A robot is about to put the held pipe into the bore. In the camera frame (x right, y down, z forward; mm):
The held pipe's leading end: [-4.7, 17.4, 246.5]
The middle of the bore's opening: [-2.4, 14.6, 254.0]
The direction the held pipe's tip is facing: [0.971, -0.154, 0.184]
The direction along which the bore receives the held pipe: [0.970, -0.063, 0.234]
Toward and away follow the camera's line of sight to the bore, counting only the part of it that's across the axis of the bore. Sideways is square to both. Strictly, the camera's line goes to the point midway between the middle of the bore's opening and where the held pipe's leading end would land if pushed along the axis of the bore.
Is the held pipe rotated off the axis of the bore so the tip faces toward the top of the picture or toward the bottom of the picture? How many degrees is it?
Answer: 5° up
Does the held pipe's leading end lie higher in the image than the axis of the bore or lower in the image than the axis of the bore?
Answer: Lower
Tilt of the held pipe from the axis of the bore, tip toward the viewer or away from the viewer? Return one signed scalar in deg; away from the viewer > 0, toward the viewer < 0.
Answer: -3
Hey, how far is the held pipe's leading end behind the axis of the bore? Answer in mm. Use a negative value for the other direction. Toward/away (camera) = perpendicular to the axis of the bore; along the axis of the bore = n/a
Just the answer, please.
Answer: -6.6
